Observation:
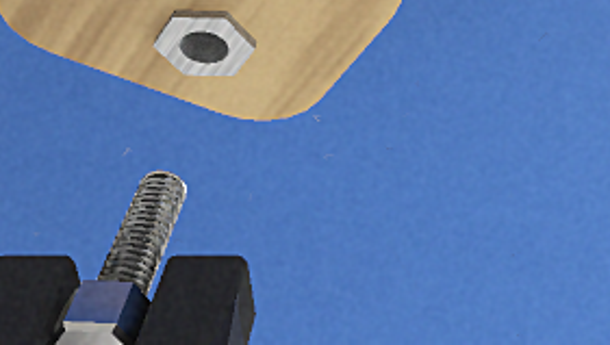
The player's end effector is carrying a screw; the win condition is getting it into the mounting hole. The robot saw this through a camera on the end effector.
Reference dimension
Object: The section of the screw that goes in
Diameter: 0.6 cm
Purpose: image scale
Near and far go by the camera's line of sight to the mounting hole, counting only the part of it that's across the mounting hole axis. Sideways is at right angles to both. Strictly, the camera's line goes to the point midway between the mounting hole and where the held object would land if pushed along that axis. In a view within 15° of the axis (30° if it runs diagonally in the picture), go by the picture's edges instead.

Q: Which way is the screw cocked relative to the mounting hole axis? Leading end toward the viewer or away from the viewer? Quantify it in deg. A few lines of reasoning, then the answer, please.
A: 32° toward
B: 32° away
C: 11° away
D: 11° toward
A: If it were straight, the screw would be seen about 59° from end-on
It's seen about 48° from end-on
Its back end leans 59 - 48 = 11° toward the viewer, so its leading end points away from the viewer
Final answer: C
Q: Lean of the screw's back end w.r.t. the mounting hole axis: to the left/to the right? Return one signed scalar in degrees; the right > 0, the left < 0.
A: -5
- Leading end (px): [164, 186]
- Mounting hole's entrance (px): [204, 47]
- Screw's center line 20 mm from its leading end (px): [105, 326]
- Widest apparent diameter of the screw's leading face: 47 px
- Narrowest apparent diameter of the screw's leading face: 33 px
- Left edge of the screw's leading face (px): [141, 180]
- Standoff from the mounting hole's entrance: 21.9 mm
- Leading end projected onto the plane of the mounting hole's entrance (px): [202, 51]
